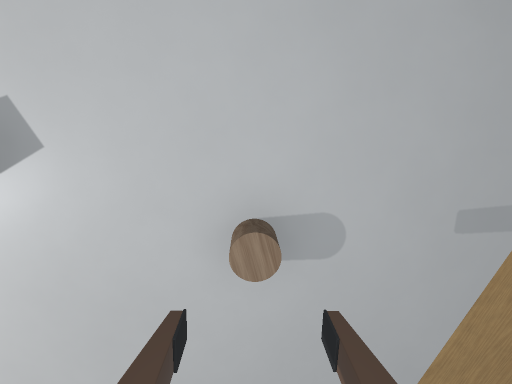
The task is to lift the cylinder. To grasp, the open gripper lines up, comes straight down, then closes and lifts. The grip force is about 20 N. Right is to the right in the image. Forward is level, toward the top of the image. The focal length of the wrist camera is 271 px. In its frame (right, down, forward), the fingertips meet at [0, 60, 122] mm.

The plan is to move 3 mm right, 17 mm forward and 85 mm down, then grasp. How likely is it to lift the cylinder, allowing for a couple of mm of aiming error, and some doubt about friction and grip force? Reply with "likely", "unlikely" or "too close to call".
too close to call
